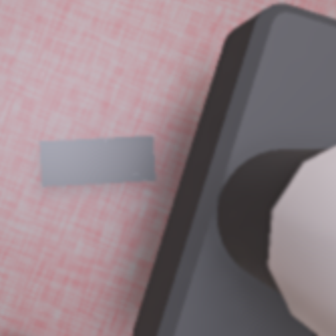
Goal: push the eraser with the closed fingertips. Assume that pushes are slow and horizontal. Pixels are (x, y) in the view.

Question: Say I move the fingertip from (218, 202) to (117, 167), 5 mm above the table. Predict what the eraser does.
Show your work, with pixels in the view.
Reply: In the view, it goes mostly left.
The center of mass is at (96, 160).
The push's line passes through the center of mass.
Pushing left, through the center of mass, slides it with almost no turn.
Answer: It slides along with almost no turn.
